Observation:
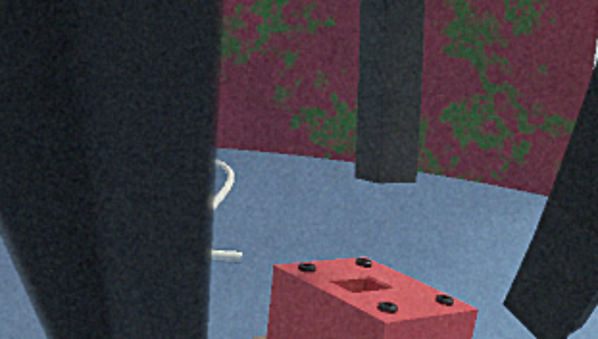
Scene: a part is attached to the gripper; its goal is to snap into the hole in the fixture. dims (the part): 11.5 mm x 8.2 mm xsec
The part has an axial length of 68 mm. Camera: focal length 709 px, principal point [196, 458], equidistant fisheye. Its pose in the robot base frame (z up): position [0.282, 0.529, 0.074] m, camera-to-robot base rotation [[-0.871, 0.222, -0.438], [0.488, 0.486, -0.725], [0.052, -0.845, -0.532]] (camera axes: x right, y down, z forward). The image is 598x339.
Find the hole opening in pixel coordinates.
[360, 283]
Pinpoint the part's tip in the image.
[385, 180]
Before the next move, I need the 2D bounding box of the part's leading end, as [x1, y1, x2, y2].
[353, 177, 417, 183]
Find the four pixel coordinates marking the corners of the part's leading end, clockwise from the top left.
[353, 177], [392, 177], [417, 182], [377, 183]
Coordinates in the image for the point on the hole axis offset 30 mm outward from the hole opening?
[378, 150]
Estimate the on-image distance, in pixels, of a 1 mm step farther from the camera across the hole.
1.3
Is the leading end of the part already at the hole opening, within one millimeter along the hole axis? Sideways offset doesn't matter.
No
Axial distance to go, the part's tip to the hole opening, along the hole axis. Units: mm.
23.2 mm
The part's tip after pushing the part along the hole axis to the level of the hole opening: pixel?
[371, 280]
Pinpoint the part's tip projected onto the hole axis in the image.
[374, 181]
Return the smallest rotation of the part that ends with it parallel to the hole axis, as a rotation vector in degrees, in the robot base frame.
[-3, -2, 0]
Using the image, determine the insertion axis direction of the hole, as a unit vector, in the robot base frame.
[0.00, 0.00, -1.00]
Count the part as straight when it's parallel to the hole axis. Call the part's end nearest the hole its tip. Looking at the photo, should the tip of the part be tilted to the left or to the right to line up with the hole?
To the left.
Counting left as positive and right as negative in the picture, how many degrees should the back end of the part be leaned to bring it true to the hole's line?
-4°
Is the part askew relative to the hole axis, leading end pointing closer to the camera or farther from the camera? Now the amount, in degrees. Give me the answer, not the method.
Closer, 1°
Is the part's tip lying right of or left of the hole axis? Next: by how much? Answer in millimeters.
Right, 2.3 mm
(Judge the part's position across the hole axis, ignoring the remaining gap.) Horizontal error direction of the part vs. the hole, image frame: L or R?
R
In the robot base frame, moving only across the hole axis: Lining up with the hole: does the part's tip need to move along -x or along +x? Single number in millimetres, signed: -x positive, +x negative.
-4.5
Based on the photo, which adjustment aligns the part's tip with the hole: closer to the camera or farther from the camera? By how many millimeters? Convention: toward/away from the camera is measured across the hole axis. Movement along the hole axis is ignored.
Closer, 4.2 mm
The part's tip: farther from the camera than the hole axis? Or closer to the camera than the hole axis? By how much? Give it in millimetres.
Farther, 4.2 mm
